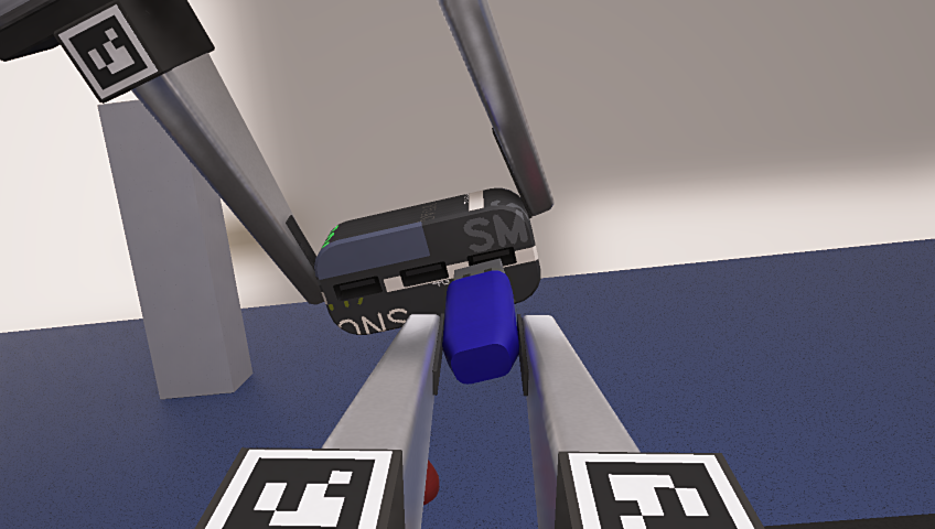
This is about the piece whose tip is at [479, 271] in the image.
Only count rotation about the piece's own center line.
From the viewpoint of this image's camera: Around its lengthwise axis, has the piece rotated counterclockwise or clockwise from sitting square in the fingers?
Counterclockwise
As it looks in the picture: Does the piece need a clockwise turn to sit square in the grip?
Yes
